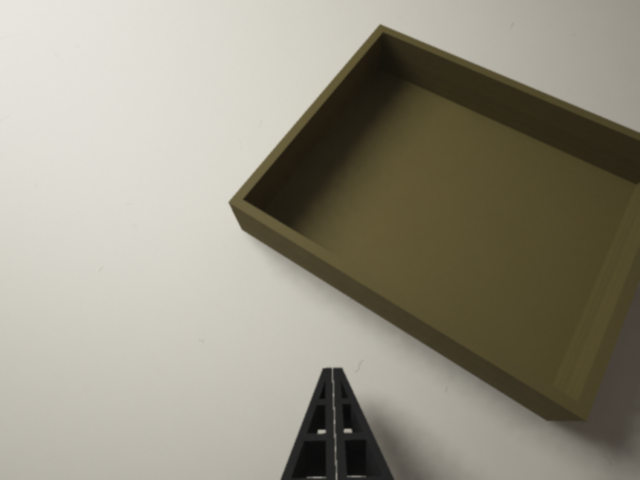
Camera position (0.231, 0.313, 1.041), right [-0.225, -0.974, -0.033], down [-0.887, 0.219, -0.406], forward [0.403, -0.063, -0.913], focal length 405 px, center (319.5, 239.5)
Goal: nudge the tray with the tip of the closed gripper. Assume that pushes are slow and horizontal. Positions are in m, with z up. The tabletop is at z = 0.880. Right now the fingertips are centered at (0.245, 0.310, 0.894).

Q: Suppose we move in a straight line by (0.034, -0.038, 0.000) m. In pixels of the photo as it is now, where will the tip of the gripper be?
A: (407, 261)

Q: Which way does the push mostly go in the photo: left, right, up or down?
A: up

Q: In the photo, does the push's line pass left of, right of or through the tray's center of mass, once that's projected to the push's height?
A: Through it

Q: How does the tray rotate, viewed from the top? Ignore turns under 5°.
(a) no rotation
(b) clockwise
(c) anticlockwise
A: a

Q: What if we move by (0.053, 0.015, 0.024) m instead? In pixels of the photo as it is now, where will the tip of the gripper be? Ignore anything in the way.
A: (251, 219)
